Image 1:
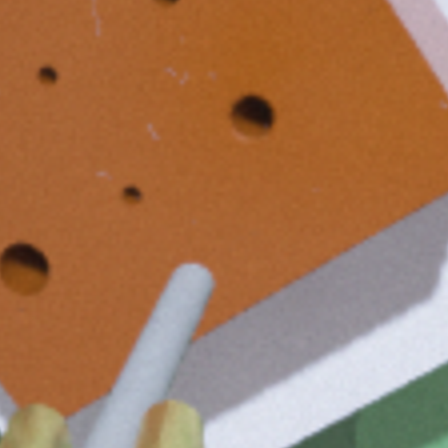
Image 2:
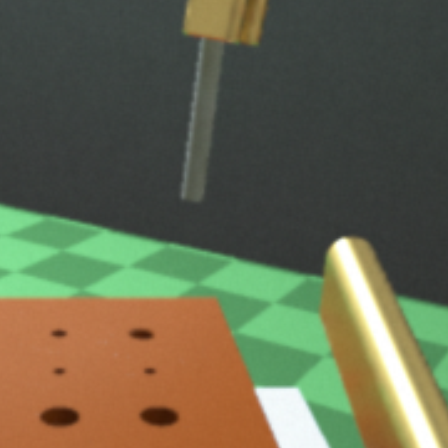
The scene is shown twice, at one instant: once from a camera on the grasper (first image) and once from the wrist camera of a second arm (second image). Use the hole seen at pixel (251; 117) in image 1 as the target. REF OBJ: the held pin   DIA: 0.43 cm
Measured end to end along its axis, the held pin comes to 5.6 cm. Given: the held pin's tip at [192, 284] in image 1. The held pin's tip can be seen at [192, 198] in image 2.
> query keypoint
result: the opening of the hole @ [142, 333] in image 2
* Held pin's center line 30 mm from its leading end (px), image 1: [122, 429]
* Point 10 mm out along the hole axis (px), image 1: [233, 136]
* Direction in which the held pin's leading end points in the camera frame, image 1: [0.08, -0.51, 0.85]
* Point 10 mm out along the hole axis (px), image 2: [144, 291]
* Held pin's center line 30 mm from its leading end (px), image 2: [211, 45]
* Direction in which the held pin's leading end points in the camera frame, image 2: [-0.09, 0.93, 0.36]
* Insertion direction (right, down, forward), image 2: [-0.02, 0.92, 0.39]
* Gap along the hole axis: 32.4 mm
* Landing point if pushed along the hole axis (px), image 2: [183, 343]
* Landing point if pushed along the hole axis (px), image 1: [256, 196]
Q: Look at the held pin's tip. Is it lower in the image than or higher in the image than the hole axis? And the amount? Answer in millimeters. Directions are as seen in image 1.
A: Lower, 9.8 mm
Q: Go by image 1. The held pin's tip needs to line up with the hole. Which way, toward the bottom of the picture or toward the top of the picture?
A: Up
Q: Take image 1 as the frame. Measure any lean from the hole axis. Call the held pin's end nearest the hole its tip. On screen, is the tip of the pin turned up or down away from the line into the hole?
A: up
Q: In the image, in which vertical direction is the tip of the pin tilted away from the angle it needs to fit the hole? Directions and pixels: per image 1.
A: Up
